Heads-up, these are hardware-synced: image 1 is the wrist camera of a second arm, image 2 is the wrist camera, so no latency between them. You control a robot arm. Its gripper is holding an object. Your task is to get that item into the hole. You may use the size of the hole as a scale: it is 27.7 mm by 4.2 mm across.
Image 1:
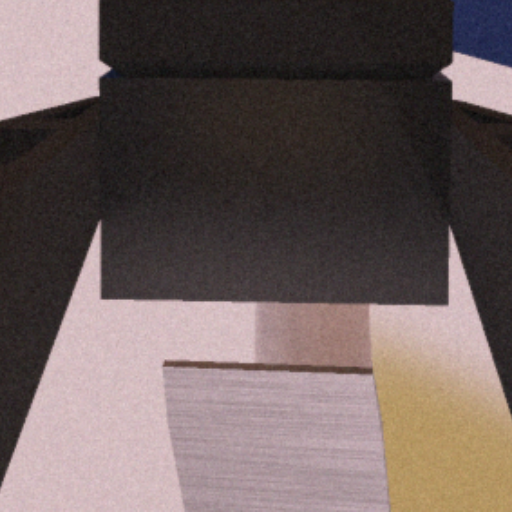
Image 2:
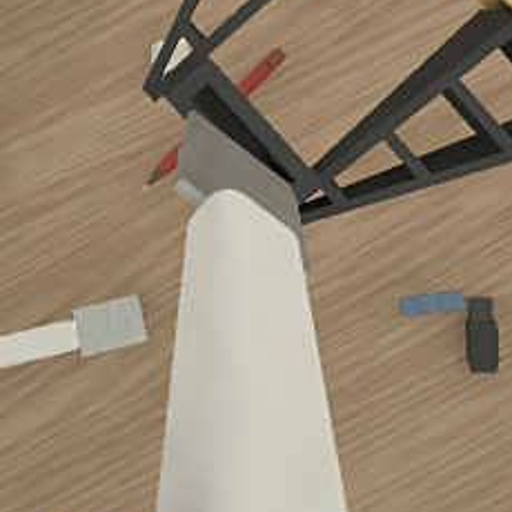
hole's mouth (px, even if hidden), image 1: [274, 275]
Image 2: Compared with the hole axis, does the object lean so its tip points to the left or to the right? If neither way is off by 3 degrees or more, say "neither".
right
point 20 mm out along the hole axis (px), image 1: [273, 447]
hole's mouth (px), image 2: [244, 140]
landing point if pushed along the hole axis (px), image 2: [234, 143]
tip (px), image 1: [265, 367]
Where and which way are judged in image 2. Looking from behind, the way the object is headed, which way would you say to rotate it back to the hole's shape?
Clockwise.
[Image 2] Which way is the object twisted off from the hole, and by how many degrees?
Counterclockwise, 9.3°
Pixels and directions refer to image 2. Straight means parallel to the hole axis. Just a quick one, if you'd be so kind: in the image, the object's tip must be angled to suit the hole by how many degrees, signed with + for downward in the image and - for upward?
+13.6°
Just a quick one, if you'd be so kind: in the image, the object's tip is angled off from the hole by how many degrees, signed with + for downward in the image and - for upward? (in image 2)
-13.6°
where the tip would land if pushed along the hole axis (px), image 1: [265, 268]
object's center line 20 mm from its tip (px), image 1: [284, 500]
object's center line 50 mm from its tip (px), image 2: [244, 273]
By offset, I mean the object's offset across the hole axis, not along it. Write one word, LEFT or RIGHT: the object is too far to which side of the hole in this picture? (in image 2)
LEFT
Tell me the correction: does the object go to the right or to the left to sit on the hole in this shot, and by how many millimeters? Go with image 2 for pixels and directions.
To the right, 2 millimeters
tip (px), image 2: [239, 149]
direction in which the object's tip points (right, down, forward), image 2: [0.00, -0.26, 0.97]
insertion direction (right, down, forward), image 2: [-0.09, -0.03, 1.00]
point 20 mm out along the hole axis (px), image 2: [255, 151]
